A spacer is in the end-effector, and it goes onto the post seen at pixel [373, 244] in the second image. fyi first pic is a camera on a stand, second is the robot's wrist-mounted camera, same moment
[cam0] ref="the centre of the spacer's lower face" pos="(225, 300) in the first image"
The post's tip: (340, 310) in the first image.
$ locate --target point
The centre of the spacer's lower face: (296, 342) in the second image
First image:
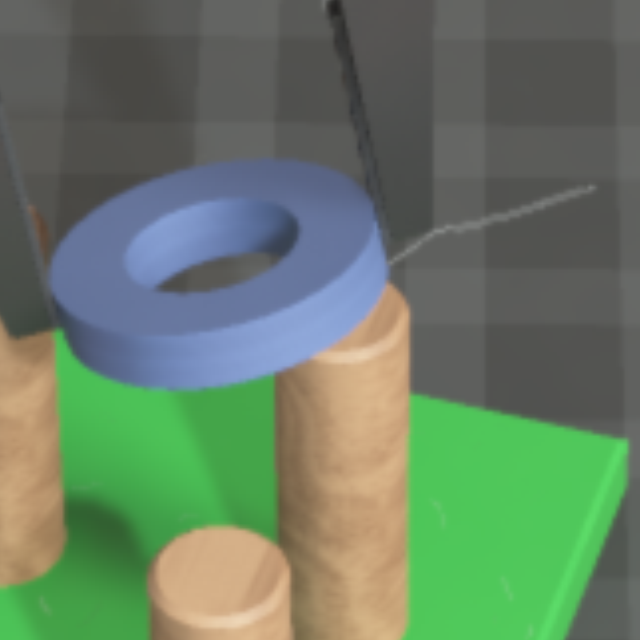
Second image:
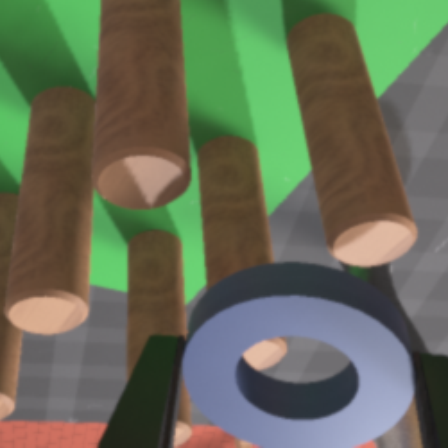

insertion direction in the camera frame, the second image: [-0.04, -0.66, 0.75]
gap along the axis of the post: 12.6 mm
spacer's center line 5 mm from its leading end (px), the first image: (216, 263)
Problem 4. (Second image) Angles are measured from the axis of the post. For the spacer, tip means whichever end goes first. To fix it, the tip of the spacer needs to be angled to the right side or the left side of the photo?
It needs to be angled to the left side.
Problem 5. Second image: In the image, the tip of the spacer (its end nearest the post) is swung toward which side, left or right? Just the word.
right
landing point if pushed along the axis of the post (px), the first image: (227, 379)
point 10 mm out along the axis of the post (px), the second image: (386, 296)
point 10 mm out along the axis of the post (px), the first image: (340, 248)
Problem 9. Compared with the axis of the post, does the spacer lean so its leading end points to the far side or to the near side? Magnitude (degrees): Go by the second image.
15 deg to the far side
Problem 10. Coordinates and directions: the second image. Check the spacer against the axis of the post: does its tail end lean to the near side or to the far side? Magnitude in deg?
15 deg to the near side
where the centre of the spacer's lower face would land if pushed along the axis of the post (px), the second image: (286, 276)
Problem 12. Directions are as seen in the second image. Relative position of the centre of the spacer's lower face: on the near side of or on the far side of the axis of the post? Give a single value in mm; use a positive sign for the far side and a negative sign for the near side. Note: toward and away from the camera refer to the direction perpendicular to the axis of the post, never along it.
6.0
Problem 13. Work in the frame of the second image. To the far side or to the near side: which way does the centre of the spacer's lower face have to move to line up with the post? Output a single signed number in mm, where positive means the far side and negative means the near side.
-6.0
